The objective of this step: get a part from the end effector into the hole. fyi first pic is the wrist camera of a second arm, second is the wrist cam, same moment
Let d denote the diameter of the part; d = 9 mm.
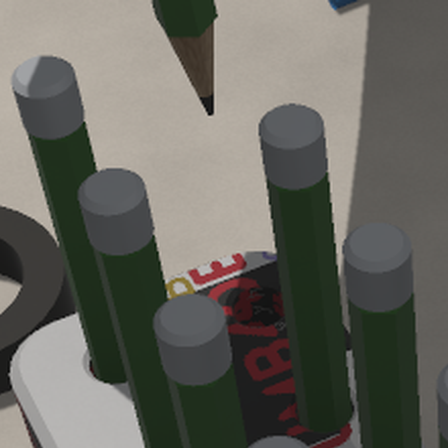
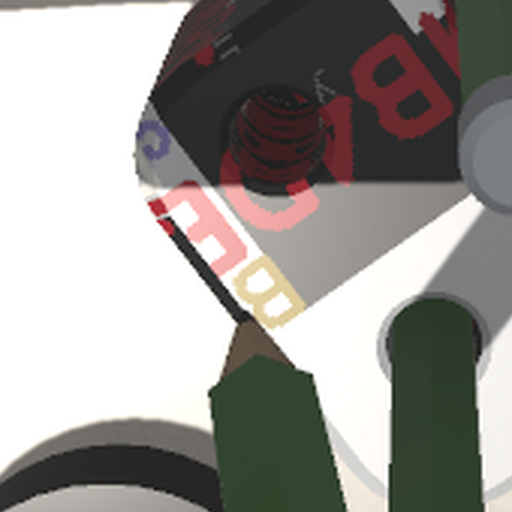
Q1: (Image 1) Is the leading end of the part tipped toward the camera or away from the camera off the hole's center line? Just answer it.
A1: away
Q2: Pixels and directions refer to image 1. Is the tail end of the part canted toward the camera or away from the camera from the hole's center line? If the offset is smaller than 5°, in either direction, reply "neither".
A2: toward
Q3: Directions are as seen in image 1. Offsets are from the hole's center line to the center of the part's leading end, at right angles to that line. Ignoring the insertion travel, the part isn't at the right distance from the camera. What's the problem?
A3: It's too far from the camera.
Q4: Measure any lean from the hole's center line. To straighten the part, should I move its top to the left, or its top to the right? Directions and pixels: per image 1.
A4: Top to the right
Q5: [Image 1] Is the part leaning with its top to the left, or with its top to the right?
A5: Top to the left
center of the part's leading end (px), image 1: (210, 113)
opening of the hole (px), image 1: (258, 303)
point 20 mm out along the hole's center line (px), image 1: (245, 219)
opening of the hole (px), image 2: (277, 140)
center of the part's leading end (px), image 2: (245, 315)
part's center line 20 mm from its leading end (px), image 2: (263, 407)
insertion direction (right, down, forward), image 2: [-0.03, -0.18, 0.98]
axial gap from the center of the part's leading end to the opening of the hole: 41.9 mm
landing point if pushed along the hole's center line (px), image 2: (274, 171)
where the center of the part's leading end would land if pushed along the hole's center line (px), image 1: (241, 300)
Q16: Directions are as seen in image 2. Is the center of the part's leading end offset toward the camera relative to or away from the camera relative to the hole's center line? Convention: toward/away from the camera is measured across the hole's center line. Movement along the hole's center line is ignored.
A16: away
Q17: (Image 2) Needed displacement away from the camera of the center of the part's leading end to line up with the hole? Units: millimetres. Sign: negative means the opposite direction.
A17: -3.1
